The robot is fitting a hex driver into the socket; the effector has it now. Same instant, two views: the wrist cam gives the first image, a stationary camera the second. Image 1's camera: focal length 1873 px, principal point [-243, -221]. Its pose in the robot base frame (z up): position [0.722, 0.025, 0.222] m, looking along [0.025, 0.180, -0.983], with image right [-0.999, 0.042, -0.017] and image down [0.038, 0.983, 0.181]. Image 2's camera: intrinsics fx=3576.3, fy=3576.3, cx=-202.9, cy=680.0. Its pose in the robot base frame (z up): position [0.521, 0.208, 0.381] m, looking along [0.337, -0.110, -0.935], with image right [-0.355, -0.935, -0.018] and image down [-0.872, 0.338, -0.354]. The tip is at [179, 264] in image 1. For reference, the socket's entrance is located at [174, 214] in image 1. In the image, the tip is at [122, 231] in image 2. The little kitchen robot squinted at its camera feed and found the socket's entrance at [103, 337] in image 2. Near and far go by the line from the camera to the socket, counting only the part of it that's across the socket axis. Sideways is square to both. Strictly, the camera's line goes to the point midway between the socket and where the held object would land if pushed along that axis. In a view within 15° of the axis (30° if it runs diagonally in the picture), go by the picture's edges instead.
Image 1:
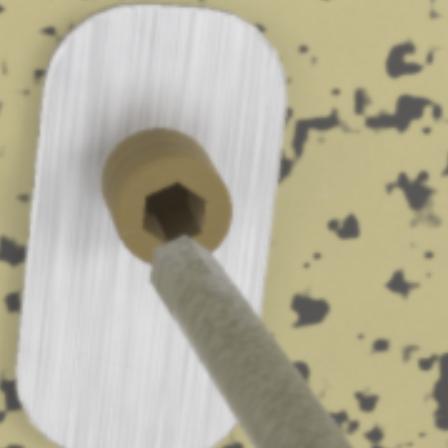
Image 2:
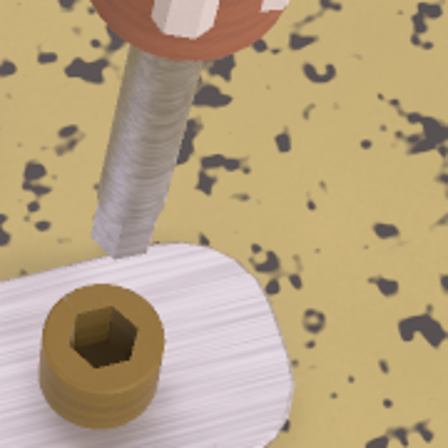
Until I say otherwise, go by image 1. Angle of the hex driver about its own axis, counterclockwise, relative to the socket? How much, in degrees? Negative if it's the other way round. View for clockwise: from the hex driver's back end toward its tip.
-2.2
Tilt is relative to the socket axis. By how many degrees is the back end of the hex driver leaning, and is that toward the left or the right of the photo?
4.6°, toward the right.
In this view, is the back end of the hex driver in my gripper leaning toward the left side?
No
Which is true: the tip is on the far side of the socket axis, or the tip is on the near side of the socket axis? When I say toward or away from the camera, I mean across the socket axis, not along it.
near side
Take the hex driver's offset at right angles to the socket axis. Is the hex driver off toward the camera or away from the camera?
toward the camera
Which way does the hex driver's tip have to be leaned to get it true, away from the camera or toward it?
Away
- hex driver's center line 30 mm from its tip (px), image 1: [274, 406]
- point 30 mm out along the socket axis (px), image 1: [232, 334]
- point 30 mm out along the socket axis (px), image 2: [121, 211]
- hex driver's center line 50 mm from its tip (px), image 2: [172, 28]
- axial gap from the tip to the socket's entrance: 18.4 mm
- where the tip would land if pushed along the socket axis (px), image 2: [111, 307]
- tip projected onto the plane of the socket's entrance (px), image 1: [147, 196]
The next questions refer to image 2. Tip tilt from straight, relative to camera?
4.8° away from the camera.
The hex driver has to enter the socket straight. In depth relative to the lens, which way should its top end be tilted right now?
Away from the lens
